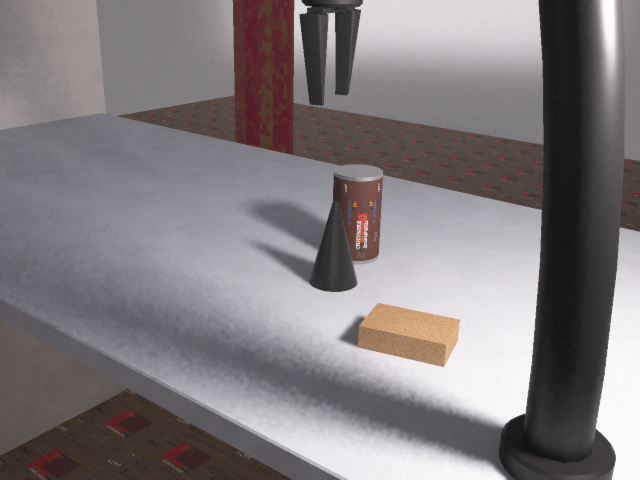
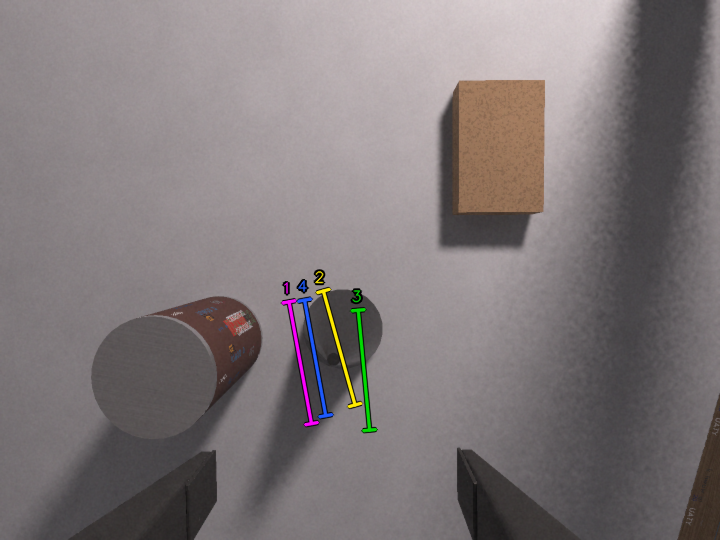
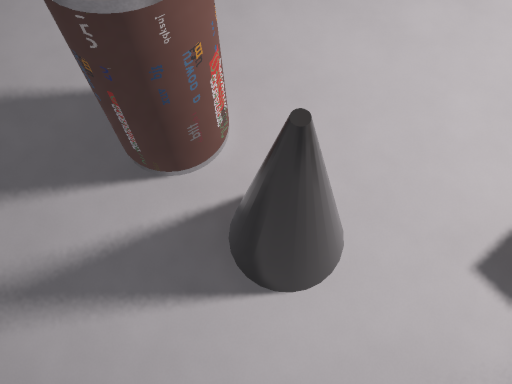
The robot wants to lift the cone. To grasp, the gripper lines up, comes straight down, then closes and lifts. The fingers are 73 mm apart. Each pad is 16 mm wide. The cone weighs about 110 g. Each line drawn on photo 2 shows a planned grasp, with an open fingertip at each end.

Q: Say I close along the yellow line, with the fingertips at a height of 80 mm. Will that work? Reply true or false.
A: true
